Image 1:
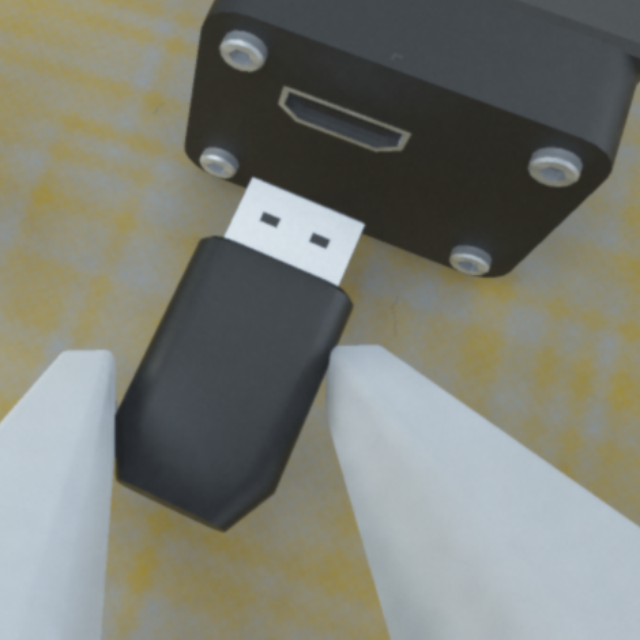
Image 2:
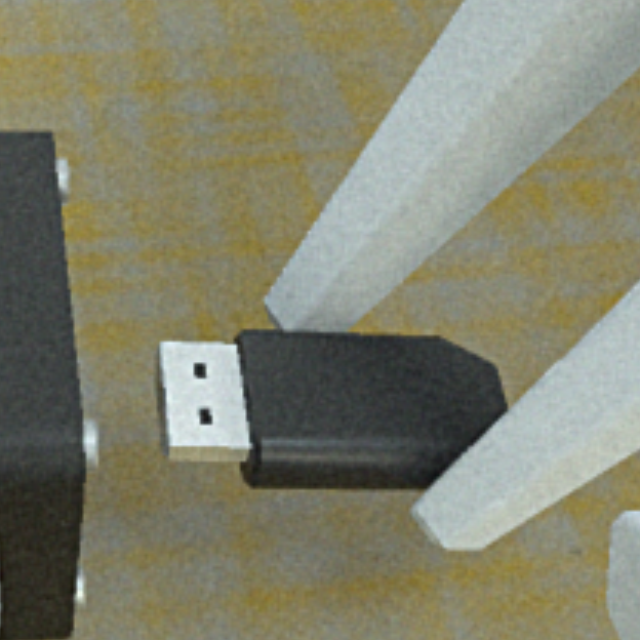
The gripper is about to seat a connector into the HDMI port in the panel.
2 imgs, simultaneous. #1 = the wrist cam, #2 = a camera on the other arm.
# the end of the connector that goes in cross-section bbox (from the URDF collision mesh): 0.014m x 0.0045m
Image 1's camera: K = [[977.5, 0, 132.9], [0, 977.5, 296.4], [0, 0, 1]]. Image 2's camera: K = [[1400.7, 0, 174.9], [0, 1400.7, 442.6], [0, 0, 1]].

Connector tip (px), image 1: (305, 206)
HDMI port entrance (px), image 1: (341, 123)
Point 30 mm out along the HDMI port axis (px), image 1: (251, 343)
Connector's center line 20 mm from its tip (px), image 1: (238, 354)
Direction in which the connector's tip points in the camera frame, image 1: [0.43, -0.86, 0.27]
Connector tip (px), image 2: (160, 404)
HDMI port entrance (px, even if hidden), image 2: (66, 387)
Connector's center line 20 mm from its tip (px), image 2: (338, 409)
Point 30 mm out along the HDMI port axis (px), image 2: (342, 378)
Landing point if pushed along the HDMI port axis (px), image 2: (65, 408)
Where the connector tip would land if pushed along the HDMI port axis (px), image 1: (334, 136)
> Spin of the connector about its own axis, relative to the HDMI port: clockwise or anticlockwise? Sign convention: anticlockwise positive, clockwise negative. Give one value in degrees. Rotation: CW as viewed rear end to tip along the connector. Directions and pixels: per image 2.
1
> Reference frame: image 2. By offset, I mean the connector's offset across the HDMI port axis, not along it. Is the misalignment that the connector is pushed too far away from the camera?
Yes
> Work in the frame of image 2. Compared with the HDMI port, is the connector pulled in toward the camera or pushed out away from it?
Pushed out
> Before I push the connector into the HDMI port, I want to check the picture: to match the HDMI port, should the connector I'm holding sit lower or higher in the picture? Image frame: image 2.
higher
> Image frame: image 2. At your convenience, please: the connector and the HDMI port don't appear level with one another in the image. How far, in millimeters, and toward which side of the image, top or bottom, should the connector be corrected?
Toward the top, 2.1 mm
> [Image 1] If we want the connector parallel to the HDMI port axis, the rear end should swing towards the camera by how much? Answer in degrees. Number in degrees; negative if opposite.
3
